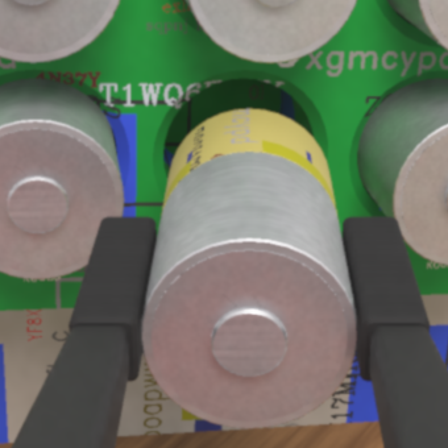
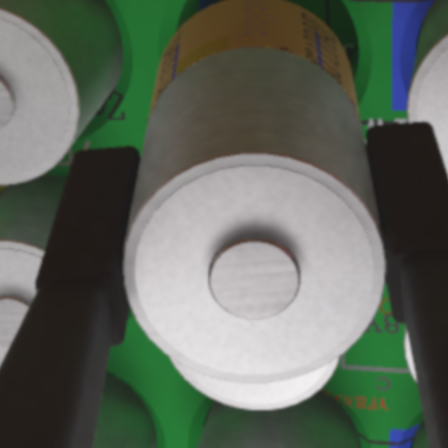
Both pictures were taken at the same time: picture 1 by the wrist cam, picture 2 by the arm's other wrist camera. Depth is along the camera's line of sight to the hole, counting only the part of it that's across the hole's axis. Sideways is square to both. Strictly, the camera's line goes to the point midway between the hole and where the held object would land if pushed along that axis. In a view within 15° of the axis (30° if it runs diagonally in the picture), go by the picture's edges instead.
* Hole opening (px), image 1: (241, 157)
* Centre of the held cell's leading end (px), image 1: (249, 185)
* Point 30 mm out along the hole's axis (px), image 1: (276, 226)
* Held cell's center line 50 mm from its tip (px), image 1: (249, 339)
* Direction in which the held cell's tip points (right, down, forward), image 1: [0.00, -0.43, 0.90]
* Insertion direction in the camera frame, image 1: [-0.18, -0.43, 0.89]
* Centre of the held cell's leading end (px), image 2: (254, 90)
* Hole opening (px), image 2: (263, 54)
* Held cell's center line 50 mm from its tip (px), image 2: (254, 274)
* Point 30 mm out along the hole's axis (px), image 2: (221, 139)
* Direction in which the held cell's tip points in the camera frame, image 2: [0.00, -0.43, 0.90]
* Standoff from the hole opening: 13.5 mm
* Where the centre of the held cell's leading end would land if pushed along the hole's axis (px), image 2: (271, 55)
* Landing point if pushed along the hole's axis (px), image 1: (235, 157)
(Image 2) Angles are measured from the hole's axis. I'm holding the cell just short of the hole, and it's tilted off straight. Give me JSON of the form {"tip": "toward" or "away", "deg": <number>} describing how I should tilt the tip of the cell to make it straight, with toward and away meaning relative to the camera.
{"tip": "toward", "deg": 5}
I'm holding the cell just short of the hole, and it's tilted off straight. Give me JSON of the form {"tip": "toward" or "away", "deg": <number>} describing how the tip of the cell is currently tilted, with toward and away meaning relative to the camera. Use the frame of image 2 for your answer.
{"tip": "away", "deg": 5}
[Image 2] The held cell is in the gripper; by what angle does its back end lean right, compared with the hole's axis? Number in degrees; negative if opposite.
9
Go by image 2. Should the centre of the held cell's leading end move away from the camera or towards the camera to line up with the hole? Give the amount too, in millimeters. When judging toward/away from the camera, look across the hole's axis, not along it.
Away, 0.5 mm
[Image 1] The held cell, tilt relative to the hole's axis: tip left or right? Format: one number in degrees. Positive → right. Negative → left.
9
